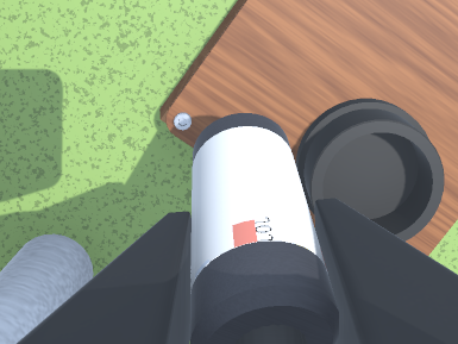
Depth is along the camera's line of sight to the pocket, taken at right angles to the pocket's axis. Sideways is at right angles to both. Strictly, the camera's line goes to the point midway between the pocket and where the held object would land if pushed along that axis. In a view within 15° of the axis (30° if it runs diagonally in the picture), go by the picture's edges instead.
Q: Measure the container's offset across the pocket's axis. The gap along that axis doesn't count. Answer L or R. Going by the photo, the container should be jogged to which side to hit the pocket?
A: R

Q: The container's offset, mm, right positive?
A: -30.9 mm

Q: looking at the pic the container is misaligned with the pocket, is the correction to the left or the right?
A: to the right

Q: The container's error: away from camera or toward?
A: Toward the camera.

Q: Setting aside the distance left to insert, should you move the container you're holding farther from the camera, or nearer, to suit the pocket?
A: Farther

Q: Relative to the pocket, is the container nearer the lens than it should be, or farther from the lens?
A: Nearer

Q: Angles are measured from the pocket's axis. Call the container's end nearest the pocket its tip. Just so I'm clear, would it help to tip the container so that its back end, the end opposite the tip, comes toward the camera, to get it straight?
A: Yes

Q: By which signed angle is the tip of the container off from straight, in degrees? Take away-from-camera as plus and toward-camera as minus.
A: -17°

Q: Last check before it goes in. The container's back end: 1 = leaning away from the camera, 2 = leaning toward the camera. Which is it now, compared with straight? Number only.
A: 1
